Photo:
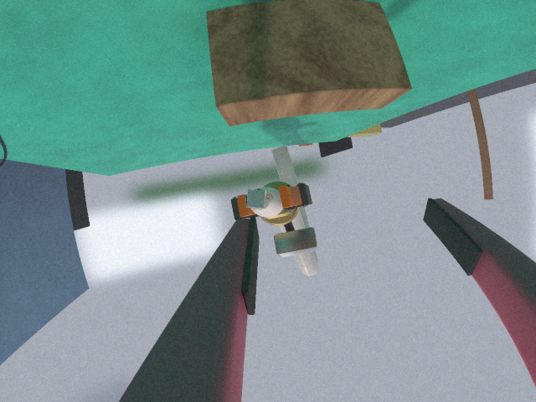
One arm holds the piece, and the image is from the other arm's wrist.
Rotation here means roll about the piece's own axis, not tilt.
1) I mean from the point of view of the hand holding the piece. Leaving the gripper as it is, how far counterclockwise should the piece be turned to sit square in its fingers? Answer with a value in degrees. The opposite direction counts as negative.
-16
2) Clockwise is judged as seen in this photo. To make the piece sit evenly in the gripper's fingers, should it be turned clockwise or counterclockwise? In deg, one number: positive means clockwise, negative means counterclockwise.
-16
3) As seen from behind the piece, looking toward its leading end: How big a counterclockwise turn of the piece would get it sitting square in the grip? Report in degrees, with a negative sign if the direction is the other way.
-16
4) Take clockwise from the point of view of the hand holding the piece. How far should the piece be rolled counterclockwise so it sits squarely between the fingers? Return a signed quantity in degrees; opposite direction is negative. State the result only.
-16
